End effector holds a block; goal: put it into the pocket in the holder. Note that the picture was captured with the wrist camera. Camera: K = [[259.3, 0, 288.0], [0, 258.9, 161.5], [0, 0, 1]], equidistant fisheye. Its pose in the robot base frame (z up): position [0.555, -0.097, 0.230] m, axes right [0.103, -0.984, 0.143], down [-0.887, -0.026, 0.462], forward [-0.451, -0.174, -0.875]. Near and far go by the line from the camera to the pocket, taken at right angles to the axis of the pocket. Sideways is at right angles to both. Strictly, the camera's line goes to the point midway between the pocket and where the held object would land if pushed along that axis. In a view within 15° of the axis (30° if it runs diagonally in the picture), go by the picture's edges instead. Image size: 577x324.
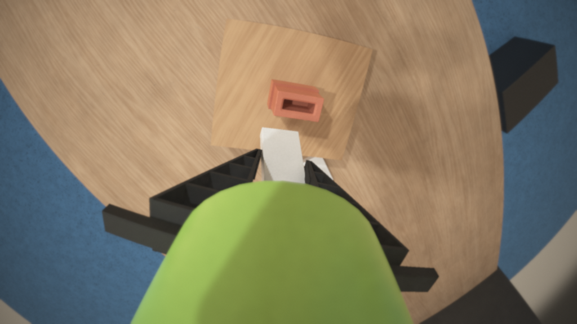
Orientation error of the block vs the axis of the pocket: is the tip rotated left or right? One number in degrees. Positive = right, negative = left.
12
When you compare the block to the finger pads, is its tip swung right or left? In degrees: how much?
left, 12°
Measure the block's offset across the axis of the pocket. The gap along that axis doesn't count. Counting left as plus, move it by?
-21.7 mm
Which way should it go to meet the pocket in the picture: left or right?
Right
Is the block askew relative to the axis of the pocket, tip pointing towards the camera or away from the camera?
towards
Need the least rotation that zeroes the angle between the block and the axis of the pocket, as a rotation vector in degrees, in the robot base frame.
[-1, 25, 0]
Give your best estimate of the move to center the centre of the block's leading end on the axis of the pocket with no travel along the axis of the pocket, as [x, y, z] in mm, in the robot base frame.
[11.3, -18.5, 0.0]
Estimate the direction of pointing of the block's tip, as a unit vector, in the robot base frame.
[0.43, 0.01, -0.90]
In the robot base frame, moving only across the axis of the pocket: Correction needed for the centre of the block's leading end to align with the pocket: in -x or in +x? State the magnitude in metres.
+x, 0.0113 m
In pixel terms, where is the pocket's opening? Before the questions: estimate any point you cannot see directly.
[299, 107]
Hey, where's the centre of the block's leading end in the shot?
[279, 133]
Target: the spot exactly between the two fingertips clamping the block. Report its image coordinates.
[283, 159]
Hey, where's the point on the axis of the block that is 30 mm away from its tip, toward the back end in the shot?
[282, 168]
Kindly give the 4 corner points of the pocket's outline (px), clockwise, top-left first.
[284, 99], [315, 104], [313, 114], [282, 109]
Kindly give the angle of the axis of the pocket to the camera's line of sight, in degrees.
19°
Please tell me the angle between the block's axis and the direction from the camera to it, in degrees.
47°
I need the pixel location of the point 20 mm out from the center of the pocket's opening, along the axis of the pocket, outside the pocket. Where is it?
[304, 114]
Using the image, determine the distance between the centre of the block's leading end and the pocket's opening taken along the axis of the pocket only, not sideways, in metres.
0.0313 m
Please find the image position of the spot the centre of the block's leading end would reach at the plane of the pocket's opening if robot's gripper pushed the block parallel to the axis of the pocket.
[274, 119]
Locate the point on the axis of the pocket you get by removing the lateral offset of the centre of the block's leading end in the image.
[307, 119]
